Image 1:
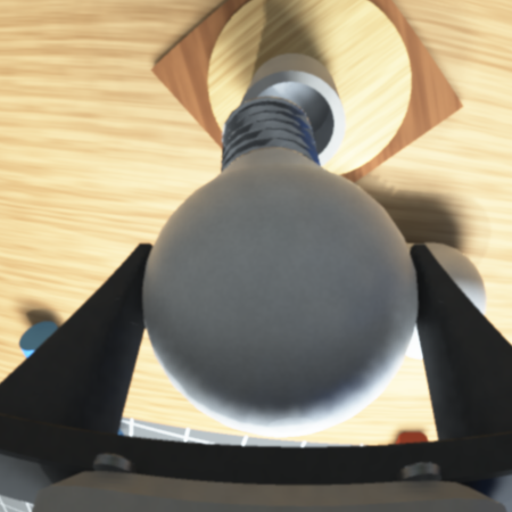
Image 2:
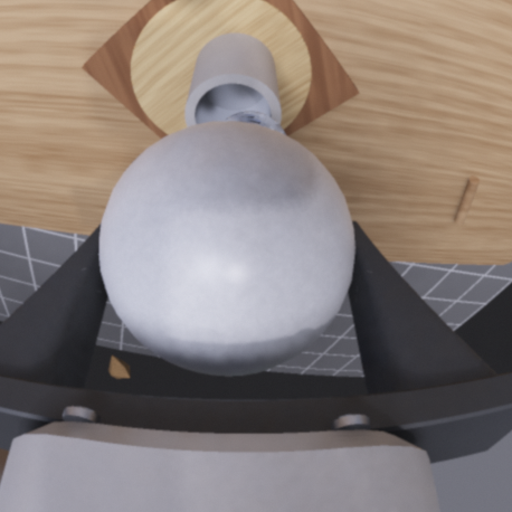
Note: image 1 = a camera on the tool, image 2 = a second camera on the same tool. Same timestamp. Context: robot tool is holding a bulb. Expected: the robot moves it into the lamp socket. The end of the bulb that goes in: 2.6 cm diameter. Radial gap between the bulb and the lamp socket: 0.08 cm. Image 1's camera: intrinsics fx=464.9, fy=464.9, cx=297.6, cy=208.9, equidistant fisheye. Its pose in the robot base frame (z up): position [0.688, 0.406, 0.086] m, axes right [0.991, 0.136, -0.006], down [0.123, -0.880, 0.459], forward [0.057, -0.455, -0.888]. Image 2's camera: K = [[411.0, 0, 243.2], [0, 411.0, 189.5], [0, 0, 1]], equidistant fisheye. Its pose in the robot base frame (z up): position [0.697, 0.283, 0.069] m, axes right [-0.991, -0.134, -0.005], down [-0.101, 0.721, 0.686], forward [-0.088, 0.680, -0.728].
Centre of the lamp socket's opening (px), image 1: [290, 124]
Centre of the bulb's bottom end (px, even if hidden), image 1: [267, 133]
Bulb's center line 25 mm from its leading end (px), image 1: [271, 190]
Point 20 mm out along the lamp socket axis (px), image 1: [289, 145]
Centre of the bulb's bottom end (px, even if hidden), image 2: [250, 146]
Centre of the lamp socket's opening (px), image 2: [232, 116]
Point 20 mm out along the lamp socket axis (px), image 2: [231, 151]
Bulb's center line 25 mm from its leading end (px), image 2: [243, 179]
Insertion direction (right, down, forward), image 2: [0.01, -0.69, 0.73]
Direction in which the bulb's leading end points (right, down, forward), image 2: [0.10, -0.46, 0.88]
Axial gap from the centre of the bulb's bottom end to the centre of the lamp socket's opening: 14.9 mm
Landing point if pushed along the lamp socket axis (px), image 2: [250, 121]
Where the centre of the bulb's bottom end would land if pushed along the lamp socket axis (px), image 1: [270, 118]

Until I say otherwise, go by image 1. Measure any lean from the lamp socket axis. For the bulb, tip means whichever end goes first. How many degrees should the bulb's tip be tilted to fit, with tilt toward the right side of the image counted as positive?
8°

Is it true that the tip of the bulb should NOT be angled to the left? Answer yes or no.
yes

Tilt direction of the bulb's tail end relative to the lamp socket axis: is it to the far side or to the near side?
Far side

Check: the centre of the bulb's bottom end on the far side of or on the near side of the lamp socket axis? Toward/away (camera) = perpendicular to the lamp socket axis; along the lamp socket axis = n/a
Near side

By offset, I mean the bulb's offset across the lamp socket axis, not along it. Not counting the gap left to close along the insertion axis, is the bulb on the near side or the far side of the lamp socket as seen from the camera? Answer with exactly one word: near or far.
near

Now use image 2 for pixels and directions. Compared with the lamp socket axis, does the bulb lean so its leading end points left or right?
Right
